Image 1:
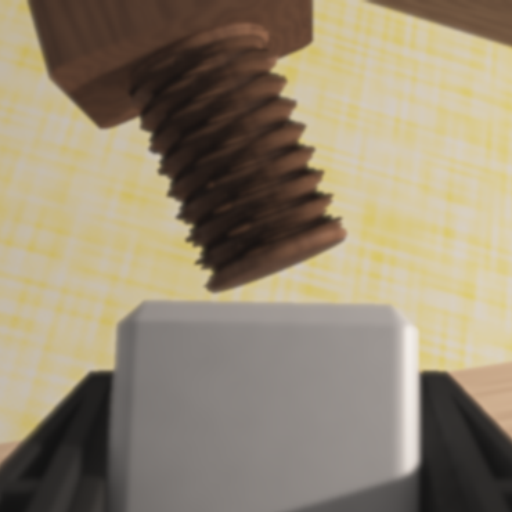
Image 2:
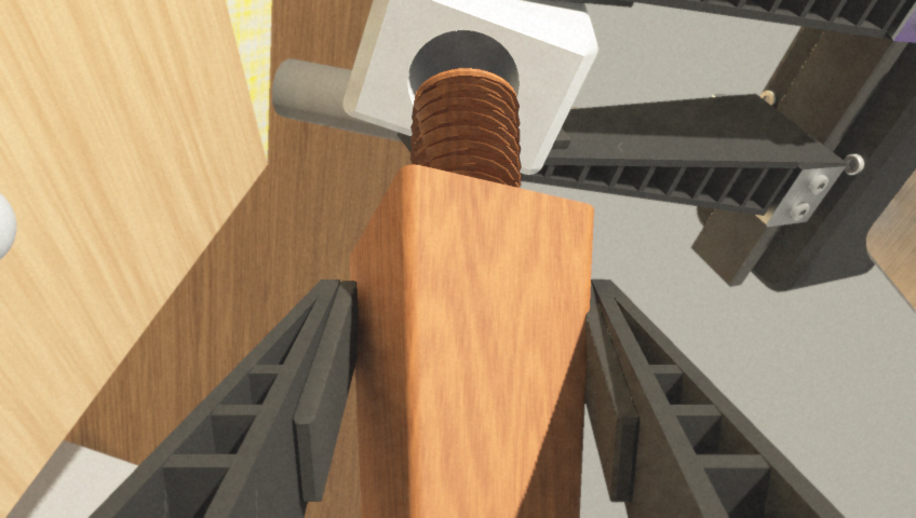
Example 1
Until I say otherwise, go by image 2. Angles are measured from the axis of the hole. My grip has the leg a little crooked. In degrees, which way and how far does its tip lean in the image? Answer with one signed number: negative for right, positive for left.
2°

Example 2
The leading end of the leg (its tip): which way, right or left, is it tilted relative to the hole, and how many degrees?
Left, 2°

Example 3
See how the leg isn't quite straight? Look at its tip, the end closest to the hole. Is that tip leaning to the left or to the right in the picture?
Left

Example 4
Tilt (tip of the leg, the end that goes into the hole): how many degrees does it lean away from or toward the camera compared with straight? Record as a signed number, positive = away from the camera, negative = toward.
-25°

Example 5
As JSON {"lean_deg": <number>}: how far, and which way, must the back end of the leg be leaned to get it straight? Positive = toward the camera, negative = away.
{"lean_deg": 25}
